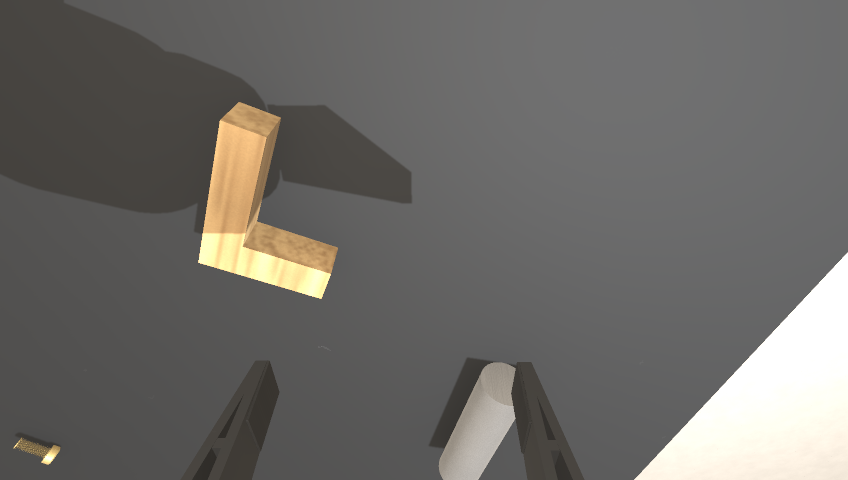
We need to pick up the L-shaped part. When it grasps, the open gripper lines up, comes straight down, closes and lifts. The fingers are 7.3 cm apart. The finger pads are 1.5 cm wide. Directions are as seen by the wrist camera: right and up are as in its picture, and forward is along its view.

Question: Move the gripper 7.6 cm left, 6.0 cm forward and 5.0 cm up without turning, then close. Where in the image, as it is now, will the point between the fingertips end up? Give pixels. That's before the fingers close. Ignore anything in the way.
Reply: (230, 221)

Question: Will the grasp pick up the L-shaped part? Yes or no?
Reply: Yes
